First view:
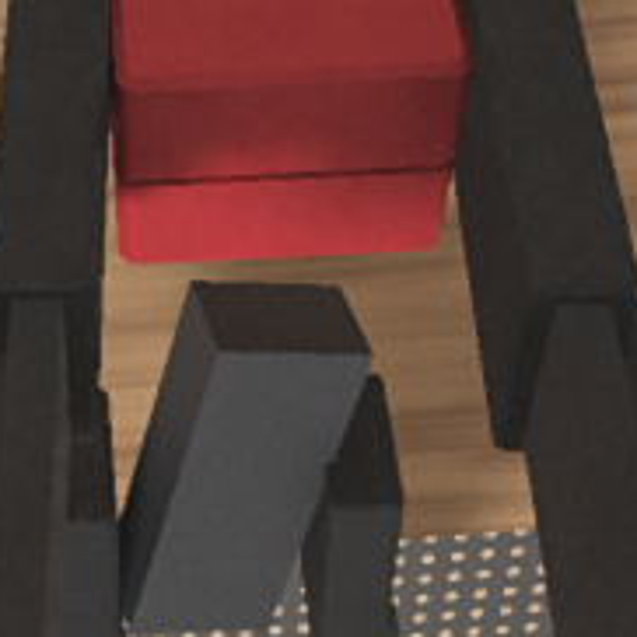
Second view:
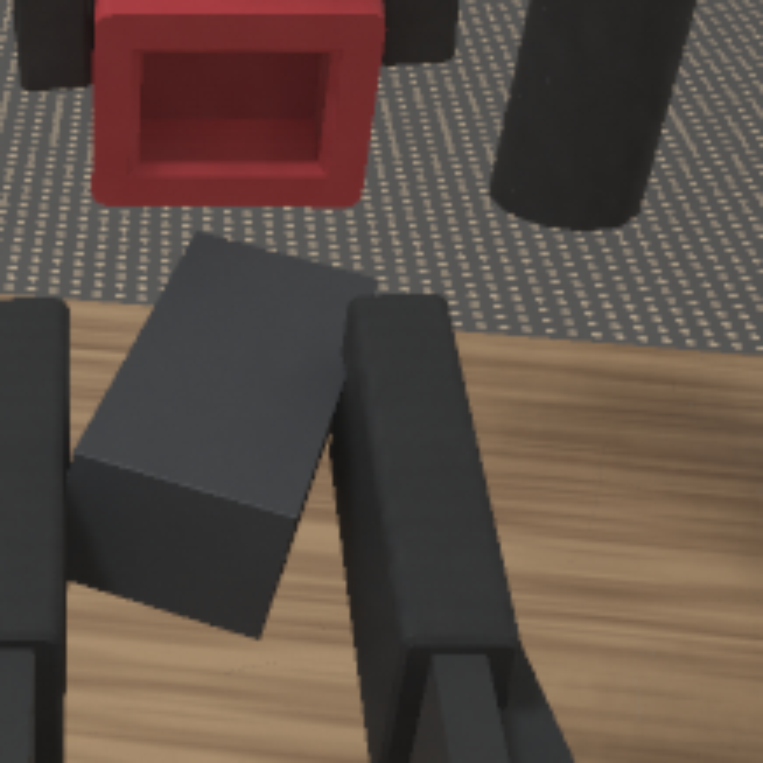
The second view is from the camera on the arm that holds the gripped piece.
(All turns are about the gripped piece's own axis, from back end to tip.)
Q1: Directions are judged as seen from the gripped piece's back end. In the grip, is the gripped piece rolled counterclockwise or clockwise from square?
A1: Clockwise
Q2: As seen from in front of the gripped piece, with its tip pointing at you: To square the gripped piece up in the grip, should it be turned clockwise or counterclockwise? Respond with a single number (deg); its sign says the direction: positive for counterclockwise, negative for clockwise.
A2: -10
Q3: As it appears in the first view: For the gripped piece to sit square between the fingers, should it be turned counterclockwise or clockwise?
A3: Clockwise
